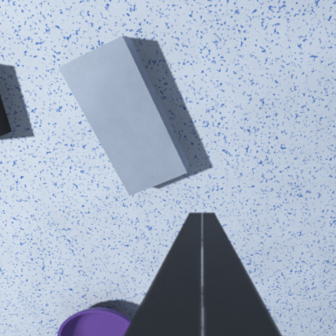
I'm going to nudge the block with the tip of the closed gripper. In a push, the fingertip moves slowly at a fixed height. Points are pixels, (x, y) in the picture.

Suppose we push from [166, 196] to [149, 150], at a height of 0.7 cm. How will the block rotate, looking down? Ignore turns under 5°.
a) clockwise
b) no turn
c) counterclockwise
b
